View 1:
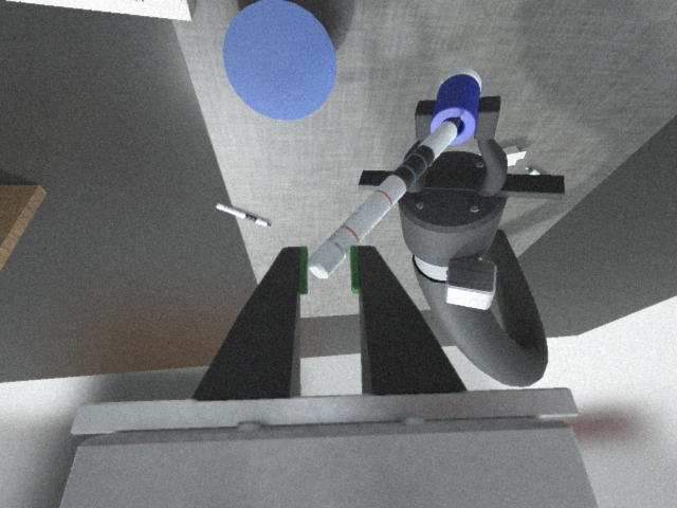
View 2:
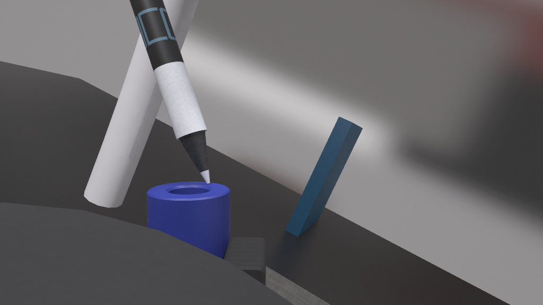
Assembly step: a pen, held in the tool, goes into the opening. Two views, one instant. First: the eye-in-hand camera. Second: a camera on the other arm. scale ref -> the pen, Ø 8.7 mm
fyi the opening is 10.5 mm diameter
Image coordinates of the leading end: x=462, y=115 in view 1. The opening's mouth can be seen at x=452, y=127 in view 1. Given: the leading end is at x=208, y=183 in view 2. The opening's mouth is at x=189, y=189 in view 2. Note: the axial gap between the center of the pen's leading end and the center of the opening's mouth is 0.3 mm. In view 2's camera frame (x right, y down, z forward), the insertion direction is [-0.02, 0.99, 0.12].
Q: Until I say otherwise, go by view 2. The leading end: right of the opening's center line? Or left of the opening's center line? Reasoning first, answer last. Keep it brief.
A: Leading end at x=208, y=183, opening at x=189, y=189
Gap along the axis ≈ 0.3 mm
Pushed straight in, it lands at x=208, y=184
Its miss has a component of 19.3 px right
Scale that way ≈ 3.79 px/mm
Offset = 19.3 / 3.79 = 5.1 mm
Final answer: right
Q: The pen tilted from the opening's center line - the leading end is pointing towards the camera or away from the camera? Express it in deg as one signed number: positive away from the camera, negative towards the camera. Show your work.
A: If it were straight, the pen would be seen about 78° from end-on
It's seen about 90° from end-on
Its rear end leans 90 - 78 = 12° away from the camera, so its leading end points towards the camera
Final answer: -12
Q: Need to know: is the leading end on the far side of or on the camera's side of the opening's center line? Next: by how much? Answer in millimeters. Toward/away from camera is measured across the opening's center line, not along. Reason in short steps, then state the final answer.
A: View 2: leading end at x=208, y=183, opening at x=189, y=189
View 1: leading end at x=462, y=115, opening at x=452, y=127
Let g be the gap along the axis, d the offset away from view 2's camera, and s the offset to the right in view 2
s ≈ 5.1 mm
In view 2 it looks 1.5 mm out along the axis: 0.98 g + 0.21 d - 0.01 s = 1.5
In view 1 it looks -5.3 mm out along the axis: 0.6 g - 0.77 d - 0.22 s = -5.3
Solving: g = 0.4 mm, d = 5.7 mm
Final answer: far side, 5.7 mm
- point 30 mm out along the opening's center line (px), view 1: x=443, y=172
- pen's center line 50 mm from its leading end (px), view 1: x=404, y=176
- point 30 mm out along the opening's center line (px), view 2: x=187, y=72
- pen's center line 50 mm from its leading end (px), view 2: x=151, y=14
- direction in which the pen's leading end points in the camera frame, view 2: [0.32, 0.95, -0.02]
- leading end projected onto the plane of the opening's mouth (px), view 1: x=462, y=115
